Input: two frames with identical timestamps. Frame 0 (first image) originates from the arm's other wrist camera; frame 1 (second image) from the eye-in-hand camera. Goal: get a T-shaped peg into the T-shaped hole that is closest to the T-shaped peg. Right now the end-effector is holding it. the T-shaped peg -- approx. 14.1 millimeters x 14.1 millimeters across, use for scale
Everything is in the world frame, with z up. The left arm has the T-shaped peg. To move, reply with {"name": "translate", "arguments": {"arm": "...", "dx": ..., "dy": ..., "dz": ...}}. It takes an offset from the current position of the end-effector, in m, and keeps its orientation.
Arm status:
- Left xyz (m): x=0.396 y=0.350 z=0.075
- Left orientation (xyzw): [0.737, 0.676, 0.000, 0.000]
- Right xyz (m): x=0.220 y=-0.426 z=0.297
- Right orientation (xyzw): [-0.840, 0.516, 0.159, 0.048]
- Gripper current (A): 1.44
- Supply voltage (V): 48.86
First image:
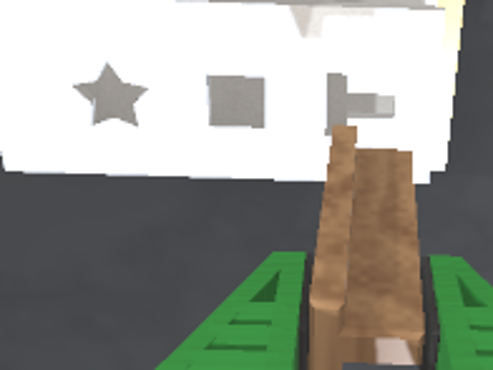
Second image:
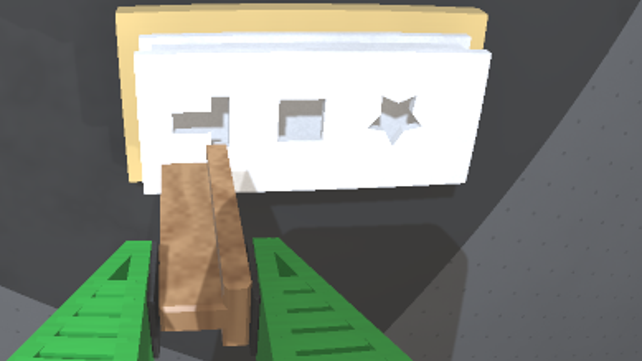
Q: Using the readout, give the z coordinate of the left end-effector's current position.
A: 0.075
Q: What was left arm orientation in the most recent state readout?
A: [0.737, 0.676, 0.000, 0.000]
